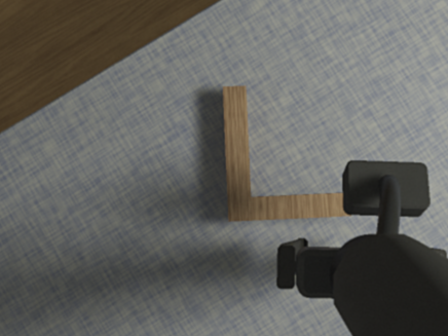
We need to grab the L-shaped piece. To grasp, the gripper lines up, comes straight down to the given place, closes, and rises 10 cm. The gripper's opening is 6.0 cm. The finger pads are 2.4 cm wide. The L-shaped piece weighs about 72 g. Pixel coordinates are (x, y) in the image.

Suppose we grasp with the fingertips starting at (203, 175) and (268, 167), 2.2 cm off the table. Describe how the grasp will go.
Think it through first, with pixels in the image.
Way in: clear.
The fingers overlap it by 0.4 cm from their tips.
Width at the pads: 2.2 cm
Once gripped, the pads press on it head-on.
Weight: about 72 g
Center of mass: (264, 175), 2.4 cm horizontally from the middle of where it's gripped
The pads can hold that.
Answer: It's held firmly, and lifts cleanly.
